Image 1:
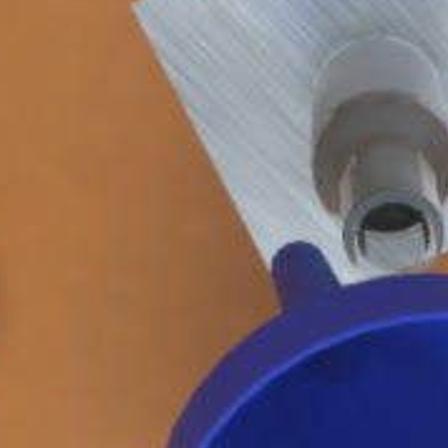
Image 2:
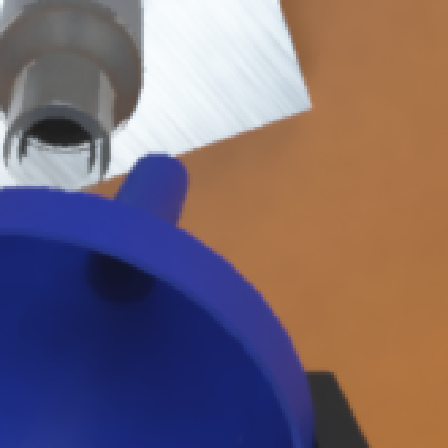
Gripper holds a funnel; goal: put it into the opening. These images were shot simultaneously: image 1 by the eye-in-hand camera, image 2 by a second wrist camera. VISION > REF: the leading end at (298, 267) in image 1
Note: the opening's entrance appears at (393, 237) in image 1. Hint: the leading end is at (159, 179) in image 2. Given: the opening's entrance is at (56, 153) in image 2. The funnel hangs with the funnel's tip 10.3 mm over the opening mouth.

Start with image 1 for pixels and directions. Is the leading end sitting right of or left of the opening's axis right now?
left
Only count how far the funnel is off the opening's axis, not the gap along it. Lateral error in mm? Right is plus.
-17 mm
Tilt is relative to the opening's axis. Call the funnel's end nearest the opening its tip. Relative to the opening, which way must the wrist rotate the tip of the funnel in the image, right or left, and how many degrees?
Right, 11 degrees
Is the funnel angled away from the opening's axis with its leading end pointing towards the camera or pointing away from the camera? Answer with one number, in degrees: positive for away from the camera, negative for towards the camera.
0
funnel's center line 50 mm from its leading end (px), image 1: (364, 418)
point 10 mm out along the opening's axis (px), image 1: (396, 261)
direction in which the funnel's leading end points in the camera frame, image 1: [-0.25, -0.56, 0.79]
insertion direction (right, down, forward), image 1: [-0.05, -0.57, 0.82]
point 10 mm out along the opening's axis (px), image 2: (54, 179)
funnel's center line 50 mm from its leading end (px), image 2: (90, 339)
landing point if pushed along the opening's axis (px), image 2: (158, 152)
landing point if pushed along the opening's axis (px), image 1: (299, 242)
